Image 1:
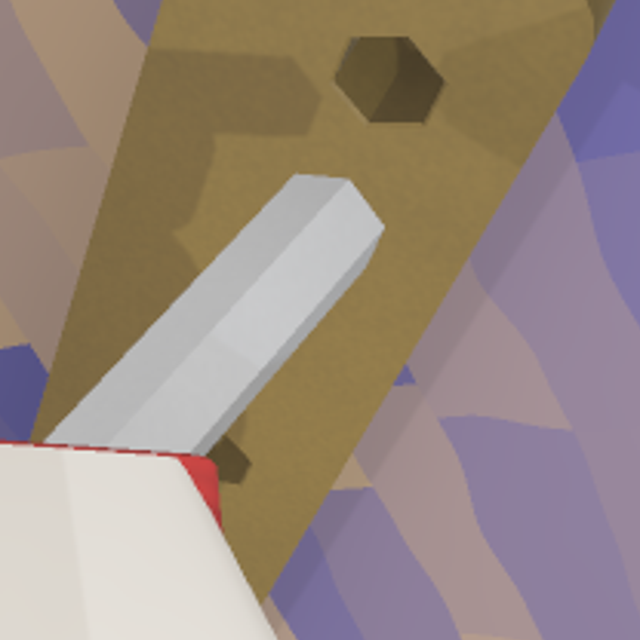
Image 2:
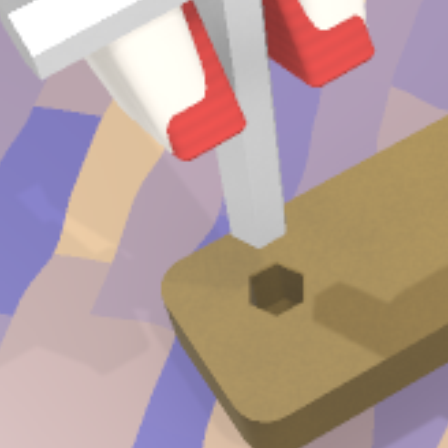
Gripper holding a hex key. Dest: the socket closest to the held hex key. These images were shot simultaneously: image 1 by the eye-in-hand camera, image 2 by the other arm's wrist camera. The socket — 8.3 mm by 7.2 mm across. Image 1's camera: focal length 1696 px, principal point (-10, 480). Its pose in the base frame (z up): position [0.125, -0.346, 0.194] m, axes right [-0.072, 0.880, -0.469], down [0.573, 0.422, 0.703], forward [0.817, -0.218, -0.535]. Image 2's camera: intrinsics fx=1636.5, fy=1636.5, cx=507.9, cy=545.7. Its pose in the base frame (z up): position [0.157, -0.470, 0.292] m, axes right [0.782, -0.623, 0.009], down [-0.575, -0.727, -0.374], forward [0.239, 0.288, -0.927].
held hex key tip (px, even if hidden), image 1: (334, 216)
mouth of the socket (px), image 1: (386, 83)
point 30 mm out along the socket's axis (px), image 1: (220, 360)
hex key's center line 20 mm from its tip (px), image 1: (175, 394)
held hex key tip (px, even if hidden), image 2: (258, 222)
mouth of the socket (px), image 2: (276, 288)
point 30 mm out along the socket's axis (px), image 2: (246, 159)
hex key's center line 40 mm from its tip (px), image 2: (234, 54)
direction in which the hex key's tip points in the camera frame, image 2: [-0.08, 0.25, 0.96]
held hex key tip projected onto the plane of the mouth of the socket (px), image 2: (271, 279)
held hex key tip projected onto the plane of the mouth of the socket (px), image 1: (405, 94)
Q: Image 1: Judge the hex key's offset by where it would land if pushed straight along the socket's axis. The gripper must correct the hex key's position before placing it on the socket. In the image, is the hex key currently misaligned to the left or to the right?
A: To the right
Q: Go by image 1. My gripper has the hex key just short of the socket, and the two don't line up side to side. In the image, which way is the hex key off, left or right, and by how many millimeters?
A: Right, 1.6 mm
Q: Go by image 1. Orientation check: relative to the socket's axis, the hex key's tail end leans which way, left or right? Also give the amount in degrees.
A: left, 8 degrees
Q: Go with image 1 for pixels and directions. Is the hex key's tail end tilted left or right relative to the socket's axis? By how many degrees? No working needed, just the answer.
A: left, 8 degrees
